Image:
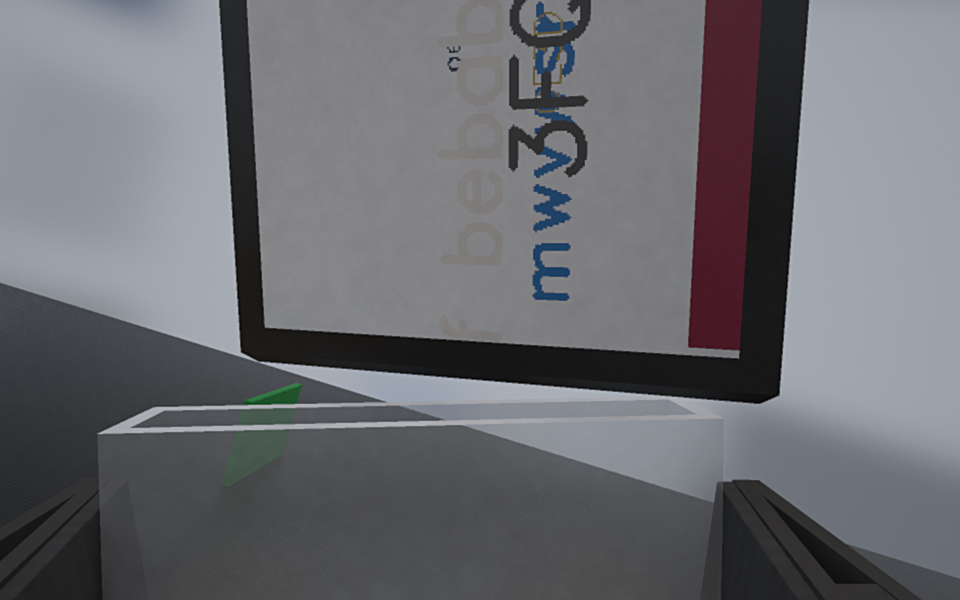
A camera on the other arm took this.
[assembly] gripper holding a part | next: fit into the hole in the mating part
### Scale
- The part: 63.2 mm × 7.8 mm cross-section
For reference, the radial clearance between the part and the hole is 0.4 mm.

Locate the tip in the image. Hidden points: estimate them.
[483, 374]

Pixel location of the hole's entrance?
[424, 412]

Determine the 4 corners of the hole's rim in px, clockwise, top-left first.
[128, 428], [164, 410], [668, 399], [697, 414]

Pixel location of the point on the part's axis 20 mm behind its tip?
[483, 206]

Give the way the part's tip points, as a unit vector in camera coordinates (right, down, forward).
[0.00, 0.99, 0.15]

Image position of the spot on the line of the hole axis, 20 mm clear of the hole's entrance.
[422, 245]

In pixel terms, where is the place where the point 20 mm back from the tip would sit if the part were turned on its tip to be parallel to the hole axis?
[483, 207]

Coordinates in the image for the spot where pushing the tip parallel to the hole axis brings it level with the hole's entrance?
[484, 411]

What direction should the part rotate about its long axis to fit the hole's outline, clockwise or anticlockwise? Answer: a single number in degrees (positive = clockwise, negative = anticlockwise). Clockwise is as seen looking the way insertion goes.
-21

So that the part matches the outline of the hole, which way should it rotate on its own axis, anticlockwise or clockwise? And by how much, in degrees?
21° anticlockwise

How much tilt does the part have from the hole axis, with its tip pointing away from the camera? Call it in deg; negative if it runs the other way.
6

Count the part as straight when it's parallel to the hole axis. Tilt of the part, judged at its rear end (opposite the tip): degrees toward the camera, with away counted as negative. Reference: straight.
6°
